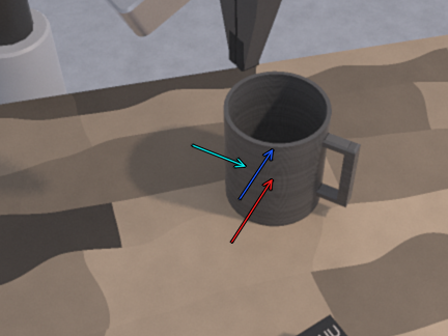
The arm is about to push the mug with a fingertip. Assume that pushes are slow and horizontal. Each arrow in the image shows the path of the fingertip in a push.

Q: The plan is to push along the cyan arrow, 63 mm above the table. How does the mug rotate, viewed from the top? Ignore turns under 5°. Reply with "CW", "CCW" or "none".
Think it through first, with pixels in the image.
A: The push goes from (192, 145) to (244, 165).
In the image, it goes mostly right.
The center of mass is at (281, 158). Projected to the push's height, it's at (282, 142).
The push's line passes below the center of mass.
Pushing right, below the center of mass, turns it counterclockwise.
Answer: CCW
